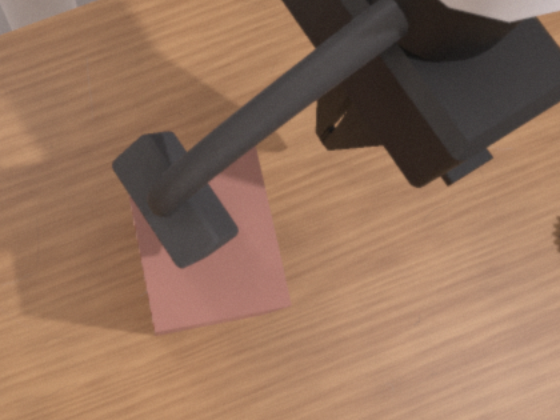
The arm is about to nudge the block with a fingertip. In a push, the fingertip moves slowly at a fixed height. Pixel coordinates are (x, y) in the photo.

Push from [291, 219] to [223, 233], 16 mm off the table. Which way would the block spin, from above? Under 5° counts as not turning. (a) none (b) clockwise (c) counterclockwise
c
